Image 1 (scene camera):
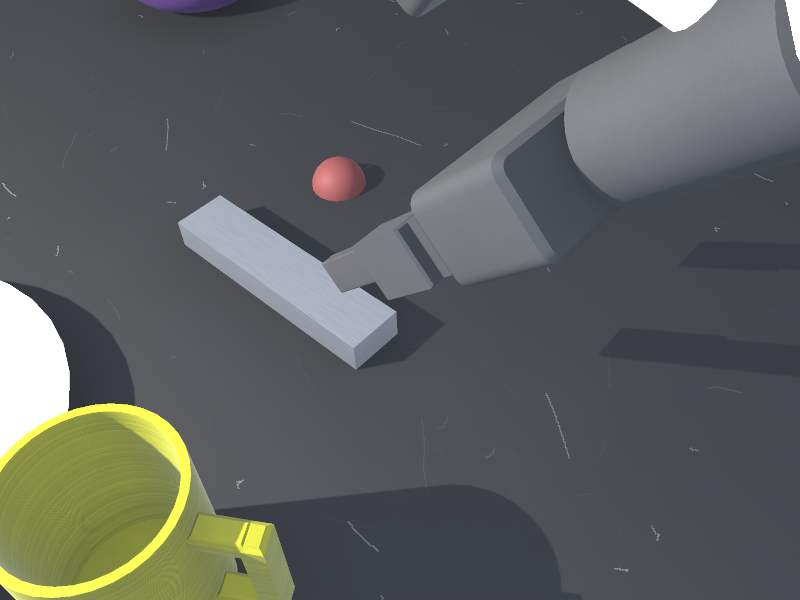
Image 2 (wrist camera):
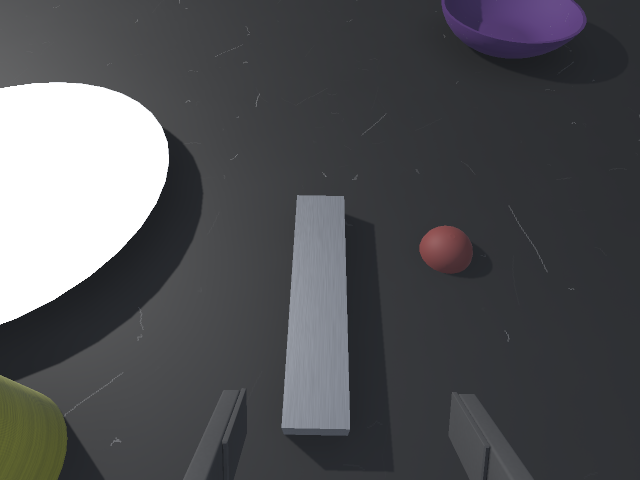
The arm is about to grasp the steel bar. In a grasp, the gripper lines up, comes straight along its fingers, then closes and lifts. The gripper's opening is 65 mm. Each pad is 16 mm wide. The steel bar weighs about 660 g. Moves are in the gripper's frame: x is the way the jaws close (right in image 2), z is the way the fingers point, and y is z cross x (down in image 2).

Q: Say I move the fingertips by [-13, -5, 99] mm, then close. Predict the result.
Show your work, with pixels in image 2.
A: Open fingertips: [257, 296] and [371, 298]
Their height above the table: 17 mm
Way in: clear.
The fingers overlap it by 9 mm from their tips.
Width at the pads: 31 mm
Once gripped, the pads press on it head-on.
Weight: about 660 g
Center of mass: [318, 297]
The pads can hold that.
Answer: It's held firmly, and lifts cleanly.

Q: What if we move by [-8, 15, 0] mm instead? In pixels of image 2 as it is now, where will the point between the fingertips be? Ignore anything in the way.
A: [322, 454]

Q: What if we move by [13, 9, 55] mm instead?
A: [368, 359]
